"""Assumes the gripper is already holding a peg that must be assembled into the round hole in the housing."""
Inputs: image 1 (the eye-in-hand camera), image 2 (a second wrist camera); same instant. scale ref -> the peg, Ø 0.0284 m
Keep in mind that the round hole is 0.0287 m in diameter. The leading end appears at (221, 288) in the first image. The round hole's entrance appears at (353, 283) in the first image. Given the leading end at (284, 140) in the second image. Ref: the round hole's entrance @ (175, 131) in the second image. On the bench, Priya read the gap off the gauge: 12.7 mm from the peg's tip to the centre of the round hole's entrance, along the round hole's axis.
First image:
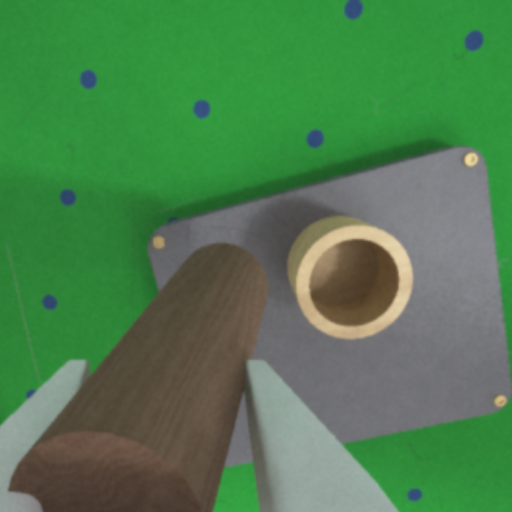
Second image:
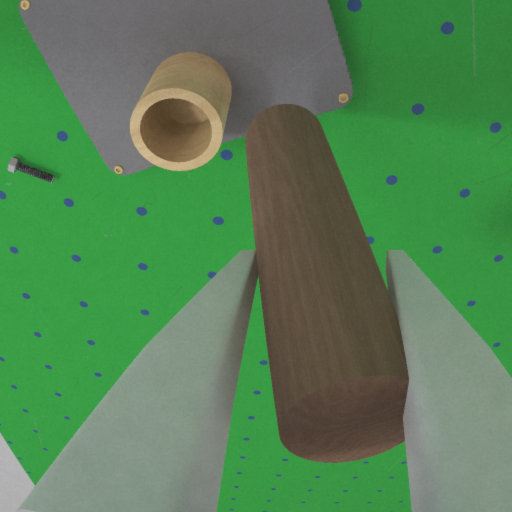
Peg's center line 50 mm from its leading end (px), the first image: (192, 346)
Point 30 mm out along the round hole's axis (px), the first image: (373, 303)
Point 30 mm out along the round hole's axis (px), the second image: (160, 175)
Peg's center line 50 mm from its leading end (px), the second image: (303, 217)
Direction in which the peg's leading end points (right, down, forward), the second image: [-0.19, -0.62, 0.76]
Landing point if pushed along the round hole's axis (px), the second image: (284, 123)
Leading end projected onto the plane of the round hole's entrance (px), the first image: (222, 281)
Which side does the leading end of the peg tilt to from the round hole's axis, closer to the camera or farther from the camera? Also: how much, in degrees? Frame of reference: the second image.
Farther, 7 degrees
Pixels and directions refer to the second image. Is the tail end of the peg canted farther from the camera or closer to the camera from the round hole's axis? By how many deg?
Closer, 7 degrees
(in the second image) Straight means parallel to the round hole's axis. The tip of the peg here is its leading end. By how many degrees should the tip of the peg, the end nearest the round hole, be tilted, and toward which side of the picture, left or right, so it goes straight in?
5° to the right
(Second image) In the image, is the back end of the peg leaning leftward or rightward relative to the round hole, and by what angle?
Rightward, 5°
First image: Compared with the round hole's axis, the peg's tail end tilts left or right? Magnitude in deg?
Left, 6 degrees
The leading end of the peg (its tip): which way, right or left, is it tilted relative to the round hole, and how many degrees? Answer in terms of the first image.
Right, 6°
